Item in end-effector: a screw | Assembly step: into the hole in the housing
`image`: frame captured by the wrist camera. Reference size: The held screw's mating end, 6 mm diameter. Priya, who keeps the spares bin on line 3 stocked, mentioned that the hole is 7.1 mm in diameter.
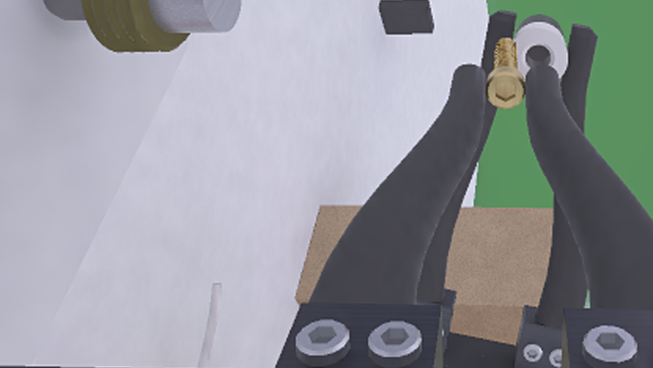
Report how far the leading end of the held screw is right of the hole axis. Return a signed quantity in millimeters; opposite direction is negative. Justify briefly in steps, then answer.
Tip at [506, 47], hole at [538, 58]
Gap along the axis ≈ 0.6 mm
Pushed straight in, it lands at [506, 47]
Its miss has a component of 31.8 px left
Scale that way ≈ 3.68 px/mm
Offset = 31.8 / 3.68 = 8.6 mm
=> -8.6

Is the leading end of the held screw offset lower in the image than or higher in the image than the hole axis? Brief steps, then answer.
Tip at [506, 47], hole at [538, 58]
Gap along the axis ≈ 0.6 mm
Pushed straight in, it lands at [506, 47]
Its miss has a component of 10.8 px up in the image
Scale that way ≈ 3.65 px/mm
Offset = 10.8 / 3.65 = 3.0 mm
=> higher

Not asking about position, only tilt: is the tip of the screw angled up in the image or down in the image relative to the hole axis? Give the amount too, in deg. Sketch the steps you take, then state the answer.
Tip at [506, 47]
30 mm back along its center line: [505, 87]
If it were straight, that would be at [499, 62]
The difference has a component of 25.0 px down in the image
At about 4.23 px/mm, that's 25.0 / 4.23 = 5.9 mm
Its tail end leans asin(5.9 / 30) = 11° that way, so its tip points up in the image
=> up, 11 degrees

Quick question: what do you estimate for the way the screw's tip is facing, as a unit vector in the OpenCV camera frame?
[0.02, -0.33, 0.94]

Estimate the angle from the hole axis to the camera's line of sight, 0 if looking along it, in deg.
7 degrees
